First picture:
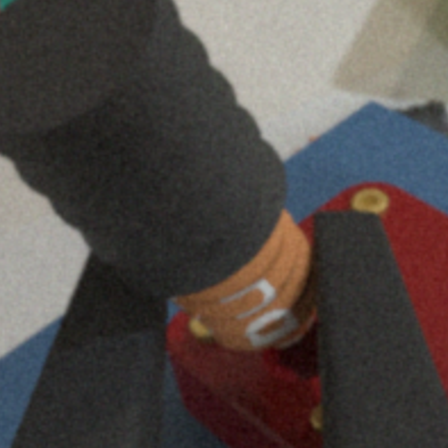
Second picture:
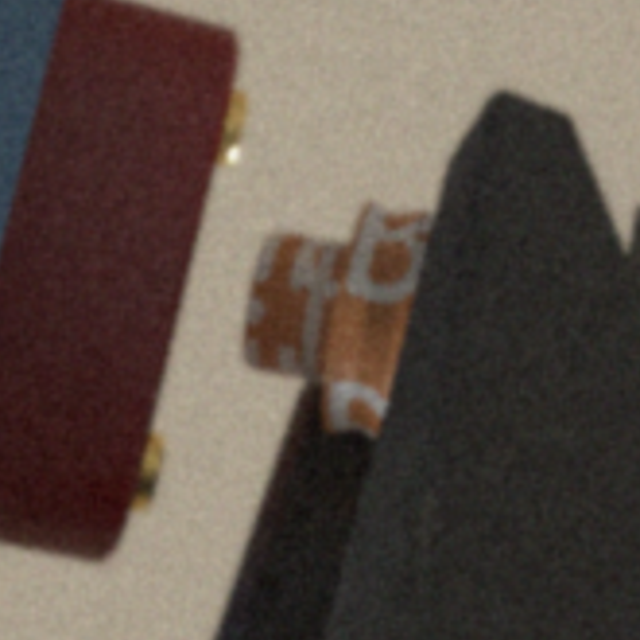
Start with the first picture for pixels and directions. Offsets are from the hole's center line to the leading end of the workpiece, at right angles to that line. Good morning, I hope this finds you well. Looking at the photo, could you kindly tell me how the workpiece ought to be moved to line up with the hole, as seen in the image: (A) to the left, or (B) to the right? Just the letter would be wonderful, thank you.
B
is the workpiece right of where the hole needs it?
no
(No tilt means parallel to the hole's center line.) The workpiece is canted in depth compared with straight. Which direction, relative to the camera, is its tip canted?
Away from the camera
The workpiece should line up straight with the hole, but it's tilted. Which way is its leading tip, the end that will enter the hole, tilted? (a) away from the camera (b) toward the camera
a
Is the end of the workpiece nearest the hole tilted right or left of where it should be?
right
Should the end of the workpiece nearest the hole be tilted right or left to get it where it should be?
left
